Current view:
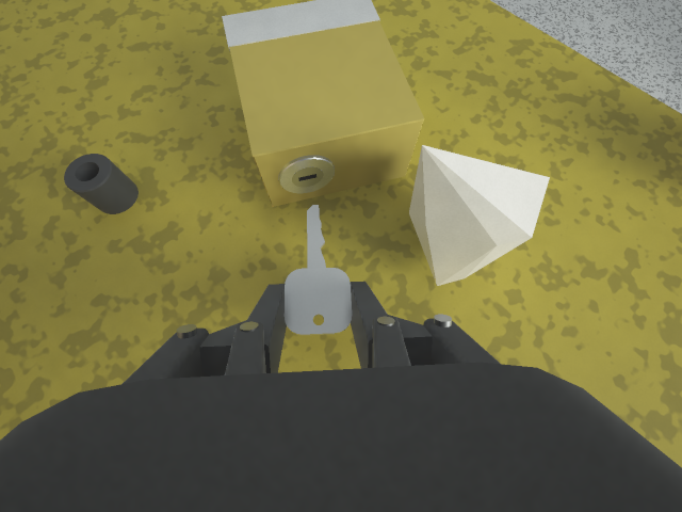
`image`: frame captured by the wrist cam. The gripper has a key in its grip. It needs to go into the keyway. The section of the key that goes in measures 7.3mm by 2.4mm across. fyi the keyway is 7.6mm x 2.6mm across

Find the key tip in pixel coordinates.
(315, 206)

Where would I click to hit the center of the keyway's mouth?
(307, 177)

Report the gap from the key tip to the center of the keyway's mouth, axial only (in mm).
11 mm

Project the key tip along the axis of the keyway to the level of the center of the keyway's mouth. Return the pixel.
(309, 183)

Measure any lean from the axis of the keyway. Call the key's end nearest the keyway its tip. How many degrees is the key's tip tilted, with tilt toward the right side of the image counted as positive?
12°

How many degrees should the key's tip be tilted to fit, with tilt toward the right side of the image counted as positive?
-12°

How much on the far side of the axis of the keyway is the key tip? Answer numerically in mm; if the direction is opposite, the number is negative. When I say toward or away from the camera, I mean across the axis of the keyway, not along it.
+5

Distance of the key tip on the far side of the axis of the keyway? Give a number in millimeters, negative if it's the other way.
+5
